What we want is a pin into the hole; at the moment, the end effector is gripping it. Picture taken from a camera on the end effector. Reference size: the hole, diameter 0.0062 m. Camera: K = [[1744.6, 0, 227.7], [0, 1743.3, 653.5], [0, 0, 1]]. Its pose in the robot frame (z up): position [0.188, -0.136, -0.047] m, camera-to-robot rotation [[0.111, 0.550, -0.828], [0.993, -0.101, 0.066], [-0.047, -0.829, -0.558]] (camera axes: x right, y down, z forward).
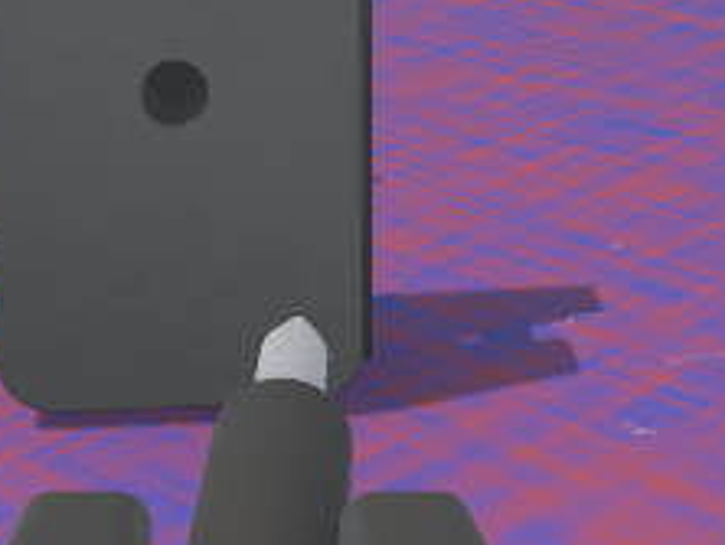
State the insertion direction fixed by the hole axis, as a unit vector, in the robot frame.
[-0.99, 0.11, 0.00]
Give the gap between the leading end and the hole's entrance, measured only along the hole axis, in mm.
39 mm
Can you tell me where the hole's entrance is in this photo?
(174, 94)
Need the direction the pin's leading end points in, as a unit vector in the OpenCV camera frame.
[0.08, -0.51, 0.85]
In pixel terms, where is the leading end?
(298, 320)
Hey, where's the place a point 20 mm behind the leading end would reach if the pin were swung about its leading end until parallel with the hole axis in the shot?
(309, 448)
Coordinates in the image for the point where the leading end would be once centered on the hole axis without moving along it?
(160, 257)
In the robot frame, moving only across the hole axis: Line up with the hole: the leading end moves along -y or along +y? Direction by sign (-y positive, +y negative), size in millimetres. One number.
10
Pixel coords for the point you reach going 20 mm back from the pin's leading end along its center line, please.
(283, 432)
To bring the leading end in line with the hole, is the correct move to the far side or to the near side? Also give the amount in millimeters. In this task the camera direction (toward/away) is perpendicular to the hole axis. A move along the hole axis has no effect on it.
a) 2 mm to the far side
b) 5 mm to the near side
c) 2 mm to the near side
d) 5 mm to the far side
b
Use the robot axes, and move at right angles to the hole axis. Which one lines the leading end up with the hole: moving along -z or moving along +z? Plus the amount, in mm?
+z, 5 mm
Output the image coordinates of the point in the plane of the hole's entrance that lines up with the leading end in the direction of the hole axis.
(284, 147)
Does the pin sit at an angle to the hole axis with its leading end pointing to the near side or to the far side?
far side
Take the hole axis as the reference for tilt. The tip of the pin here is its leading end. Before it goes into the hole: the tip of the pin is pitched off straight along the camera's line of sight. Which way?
Away from the lens
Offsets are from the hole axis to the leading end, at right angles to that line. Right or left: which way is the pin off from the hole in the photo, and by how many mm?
Right, 10 mm
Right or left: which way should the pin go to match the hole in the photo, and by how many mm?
Left, 10 mm
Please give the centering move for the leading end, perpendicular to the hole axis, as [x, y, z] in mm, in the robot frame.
[-1.1, -9.6, 5.2]
